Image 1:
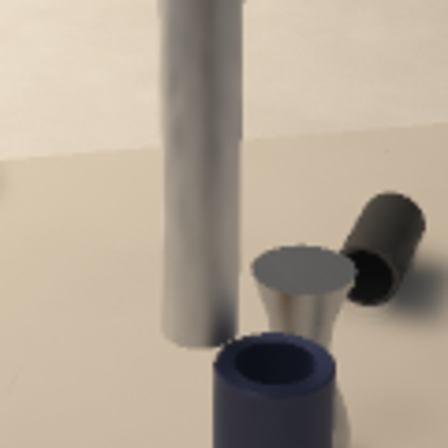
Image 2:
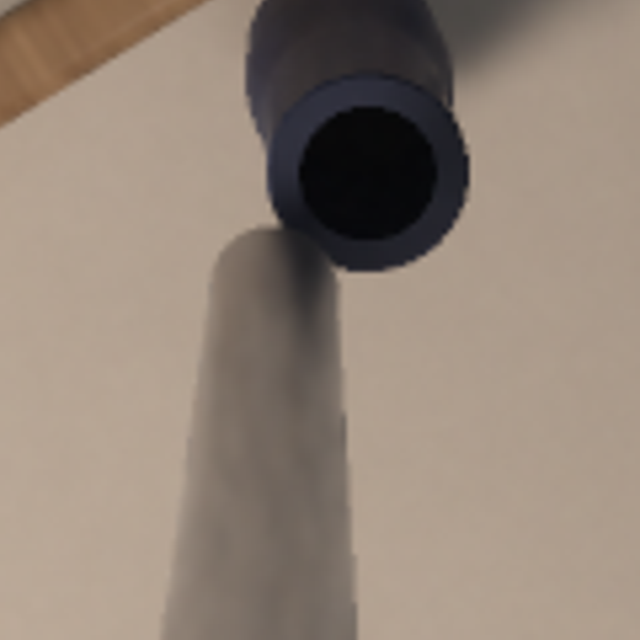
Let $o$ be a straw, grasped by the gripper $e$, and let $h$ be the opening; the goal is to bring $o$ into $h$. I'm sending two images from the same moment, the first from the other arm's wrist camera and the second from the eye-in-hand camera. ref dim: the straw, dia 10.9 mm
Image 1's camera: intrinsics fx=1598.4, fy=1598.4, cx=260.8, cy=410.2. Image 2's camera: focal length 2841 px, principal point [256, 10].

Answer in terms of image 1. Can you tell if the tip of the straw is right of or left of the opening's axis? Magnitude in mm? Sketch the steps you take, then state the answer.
Tip at [200, 330], opening at [275, 362]
Gap along the axis ≈ 1.1 mm
Pushed straight in, it lands at [200, 336]
Its miss has a component of 74.5 px left
Scale that way ≈ 7.05 px/mm
Offset = 74.5 / 7.05 = 10.6 mm
Answer: 10.6 mm left
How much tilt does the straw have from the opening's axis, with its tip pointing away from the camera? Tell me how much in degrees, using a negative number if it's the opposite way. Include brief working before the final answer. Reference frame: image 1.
Tip at [200, 330]
30 mm back along its center line: [200, 133]
If it were straight, that would be at [200, 135]
The difference has a component of 1.4 px away from the camera
At about 3.07 px/mm, that's 1.4 / 3.07 = 0.5 mm
Its back end leans asin(0.5 / 30) = 1° that way, so its tip points towards the camera
Answer: -1
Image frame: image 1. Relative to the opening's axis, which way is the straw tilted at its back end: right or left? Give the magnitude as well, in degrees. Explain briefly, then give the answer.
Tip at [200, 330]
30 mm back along its center line: [200, 133]
If it were straight, that would be at [200, 135]
The difference has a component of 0.2 px left
At about 7.53 px/mm, that's 0.2 / 7.53 = 0.0 mm
Its back end leans asin(0.0 / 30) = 0° that way
Answer: 0 deg
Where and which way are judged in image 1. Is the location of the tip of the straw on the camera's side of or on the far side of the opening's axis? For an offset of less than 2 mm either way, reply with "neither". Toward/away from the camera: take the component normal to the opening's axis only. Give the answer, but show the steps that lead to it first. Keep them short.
Tip at [200, 330], opening at [275, 362]
Gap along the axis ≈ 1.1 mm
Pushed straight in, it lands at [200, 336]
Its miss has a component of 24.9 px away from the camera
Scale that way ≈ 3.66 px/mm
Offset = 24.9 / 3.66 = 6.8 mm
Answer: Far side
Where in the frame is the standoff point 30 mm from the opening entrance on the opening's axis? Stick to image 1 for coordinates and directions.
[280, 166]
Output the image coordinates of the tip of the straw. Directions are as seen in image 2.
[273, 289]
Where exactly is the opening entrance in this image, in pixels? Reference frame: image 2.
[367, 173]
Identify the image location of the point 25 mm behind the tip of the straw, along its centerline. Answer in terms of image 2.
[270, 365]
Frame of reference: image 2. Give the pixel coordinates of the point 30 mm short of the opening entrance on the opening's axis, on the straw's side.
[383, 252]
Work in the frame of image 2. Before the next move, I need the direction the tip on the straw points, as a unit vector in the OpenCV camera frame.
[0.02, -0.14, 0.99]
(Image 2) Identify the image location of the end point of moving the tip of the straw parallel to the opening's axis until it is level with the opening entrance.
[273, 285]
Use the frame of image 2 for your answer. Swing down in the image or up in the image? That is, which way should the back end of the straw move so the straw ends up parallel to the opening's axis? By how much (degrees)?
0 deg
